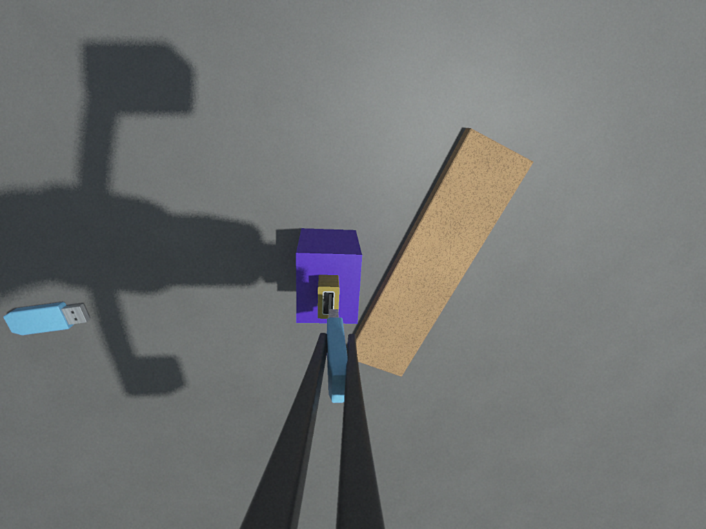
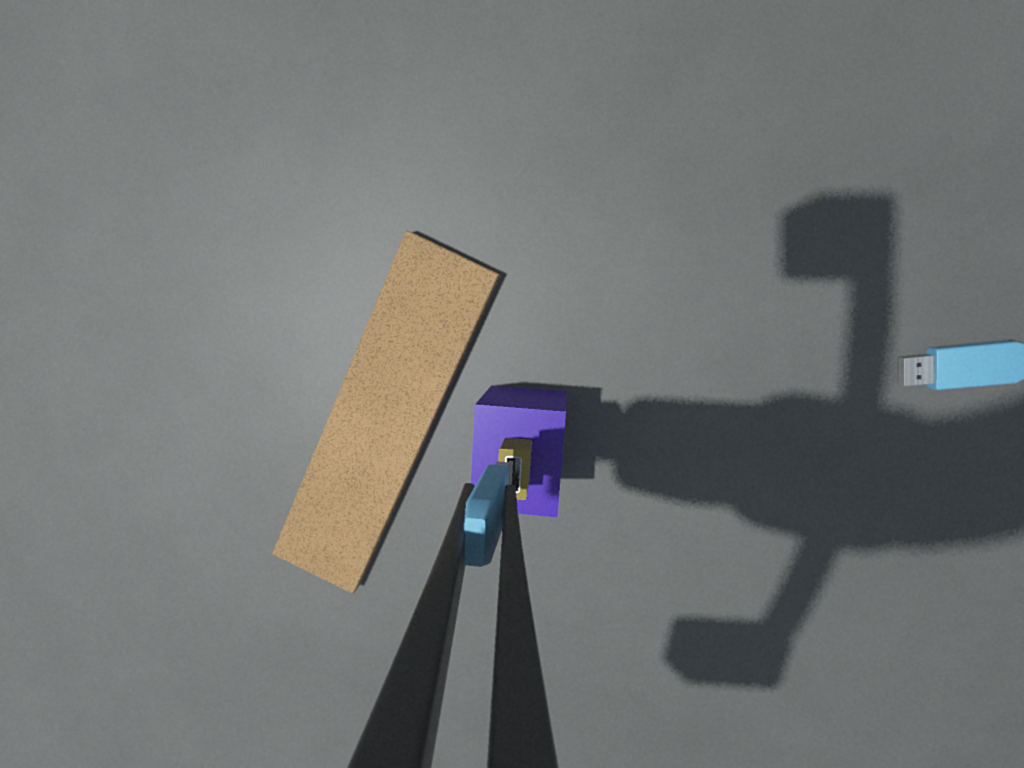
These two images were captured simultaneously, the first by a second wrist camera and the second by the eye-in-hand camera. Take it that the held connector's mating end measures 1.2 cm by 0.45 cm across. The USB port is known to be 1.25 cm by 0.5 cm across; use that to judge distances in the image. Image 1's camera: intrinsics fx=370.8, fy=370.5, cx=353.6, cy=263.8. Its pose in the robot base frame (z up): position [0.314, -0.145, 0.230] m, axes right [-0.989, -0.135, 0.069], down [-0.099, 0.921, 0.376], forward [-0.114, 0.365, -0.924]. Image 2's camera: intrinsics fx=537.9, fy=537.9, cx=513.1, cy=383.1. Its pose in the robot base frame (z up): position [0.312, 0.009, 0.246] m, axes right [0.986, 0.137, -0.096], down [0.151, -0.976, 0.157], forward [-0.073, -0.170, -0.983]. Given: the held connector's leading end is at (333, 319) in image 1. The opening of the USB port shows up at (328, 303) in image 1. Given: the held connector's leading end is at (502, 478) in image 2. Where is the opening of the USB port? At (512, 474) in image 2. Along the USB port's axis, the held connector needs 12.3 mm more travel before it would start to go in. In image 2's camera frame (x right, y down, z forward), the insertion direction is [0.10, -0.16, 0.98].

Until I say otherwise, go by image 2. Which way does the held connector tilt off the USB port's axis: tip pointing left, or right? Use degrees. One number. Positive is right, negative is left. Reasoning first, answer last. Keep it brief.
Tip at (502, 478)
30 mm back along its center line: (487, 513)
If it were straight, that would be at (489, 513)
The difference has a component of 2.8 px left
At about 3.56 px/mm, that's 2.8 / 3.56 = 0.8 mm
Its rear end leans asin(0.8 / 30) = 2° that way, so its tip points right
=> 2
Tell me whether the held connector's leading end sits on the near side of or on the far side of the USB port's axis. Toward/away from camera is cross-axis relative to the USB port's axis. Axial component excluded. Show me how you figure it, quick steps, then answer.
Image 2: tip at (502, 478), USB port at (512, 474)
Image 1: tip at (333, 319), USB port at (328, 303)
Let g be the gap along the axis, d the offset away from image 2's camera, and s the offset to the right in image 2
s ≈ -2.9 mm
In image 2 it looks 2.3 mm out along the axis: 0.33 g + 0.94 d + 0.02 s = 2.3
In image 1 it looks 8.1 mm out along the axis: 0.47 g - 0.85 d - 0.25 s = 8.1
Solving: g = 12.4 mm, d = -1.8 mm
=> near side
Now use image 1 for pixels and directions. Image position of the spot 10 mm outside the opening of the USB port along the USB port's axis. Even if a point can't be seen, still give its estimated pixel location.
(328, 312)
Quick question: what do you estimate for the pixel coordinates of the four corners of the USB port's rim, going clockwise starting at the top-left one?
(323, 292), (333, 292), (332, 314), (323, 313)
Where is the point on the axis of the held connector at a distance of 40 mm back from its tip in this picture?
(337, 373)
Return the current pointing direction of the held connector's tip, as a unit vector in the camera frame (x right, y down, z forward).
[-0.10, -0.38, 0.92]
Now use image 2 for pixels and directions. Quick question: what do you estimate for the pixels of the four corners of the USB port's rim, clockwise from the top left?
(506, 457), (520, 458), (518, 491), (504, 490)
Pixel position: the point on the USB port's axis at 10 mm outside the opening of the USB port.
(509, 483)
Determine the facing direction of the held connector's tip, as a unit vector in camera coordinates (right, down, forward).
[0.12, -0.15, 0.98]
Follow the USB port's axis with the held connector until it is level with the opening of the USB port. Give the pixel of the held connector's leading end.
(506, 467)
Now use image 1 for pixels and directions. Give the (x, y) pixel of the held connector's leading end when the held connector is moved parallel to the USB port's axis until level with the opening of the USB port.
(332, 307)
